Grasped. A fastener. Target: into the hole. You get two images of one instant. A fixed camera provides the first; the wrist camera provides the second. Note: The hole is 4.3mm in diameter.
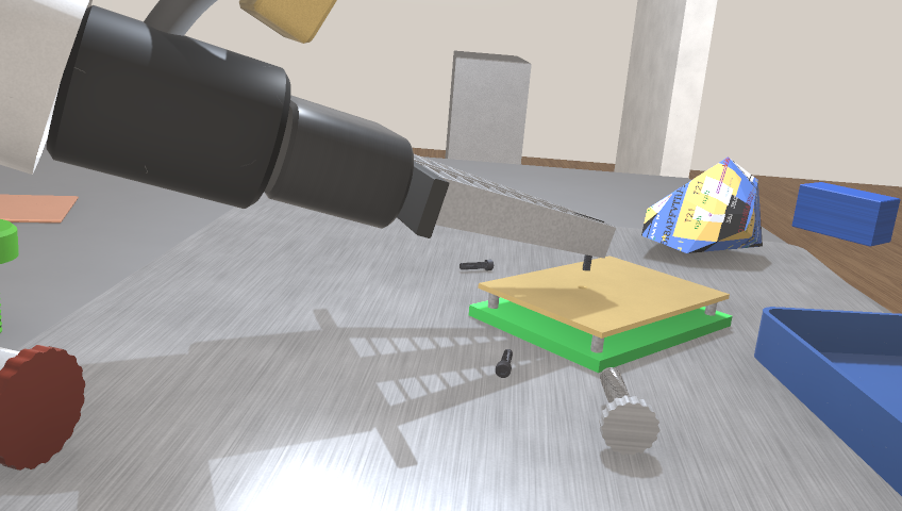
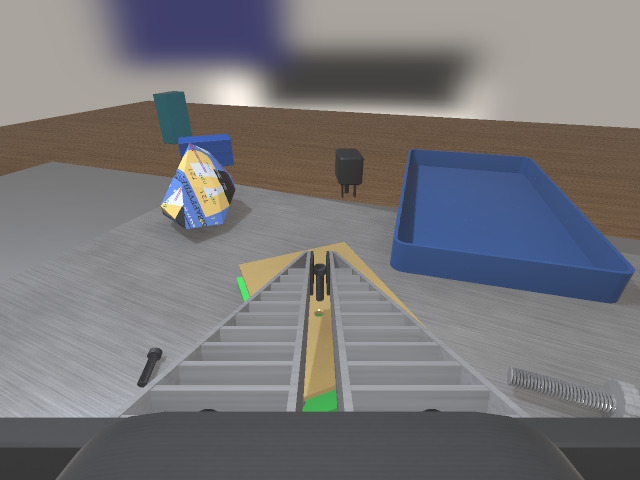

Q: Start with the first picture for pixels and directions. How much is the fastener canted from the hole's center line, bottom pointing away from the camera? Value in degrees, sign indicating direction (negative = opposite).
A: -1
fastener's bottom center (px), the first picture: (586, 270)
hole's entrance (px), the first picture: (582, 287)
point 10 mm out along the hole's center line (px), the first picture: (585, 267)
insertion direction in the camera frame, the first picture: [-0.08, 0.96, 0.27]
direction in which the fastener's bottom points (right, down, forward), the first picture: [-0.12, 0.96, 0.26]
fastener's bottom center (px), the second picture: (319, 299)
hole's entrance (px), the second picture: (319, 313)
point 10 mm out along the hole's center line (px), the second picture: (318, 297)
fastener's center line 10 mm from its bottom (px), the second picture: (319, 282)
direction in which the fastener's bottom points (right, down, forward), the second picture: [0.00, 0.88, 0.47]
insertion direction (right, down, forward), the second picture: [0.00, 0.87, 0.50]
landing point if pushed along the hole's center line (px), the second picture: (319, 312)
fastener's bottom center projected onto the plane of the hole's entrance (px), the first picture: (583, 287)
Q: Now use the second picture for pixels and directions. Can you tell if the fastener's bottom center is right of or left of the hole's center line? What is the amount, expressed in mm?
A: 0.5 mm right
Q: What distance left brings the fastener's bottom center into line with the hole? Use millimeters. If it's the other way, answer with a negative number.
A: 0.5
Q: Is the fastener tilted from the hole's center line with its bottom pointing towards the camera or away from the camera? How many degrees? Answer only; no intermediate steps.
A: 2 deg towards
